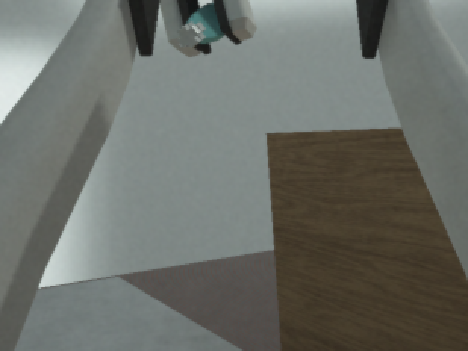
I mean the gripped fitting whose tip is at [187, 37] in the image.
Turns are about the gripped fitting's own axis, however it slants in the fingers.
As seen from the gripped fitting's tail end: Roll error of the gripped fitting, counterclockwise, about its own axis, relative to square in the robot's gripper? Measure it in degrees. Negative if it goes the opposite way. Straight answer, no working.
-24.5

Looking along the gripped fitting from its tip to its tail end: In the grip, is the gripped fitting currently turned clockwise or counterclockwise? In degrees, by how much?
24.5° counterclockwise

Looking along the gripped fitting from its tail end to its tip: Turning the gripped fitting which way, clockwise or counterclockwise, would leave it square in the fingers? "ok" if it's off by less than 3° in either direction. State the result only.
counterclockwise

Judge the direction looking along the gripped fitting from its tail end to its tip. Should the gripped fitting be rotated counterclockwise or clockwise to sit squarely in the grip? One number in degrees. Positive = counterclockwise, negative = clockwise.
24.5
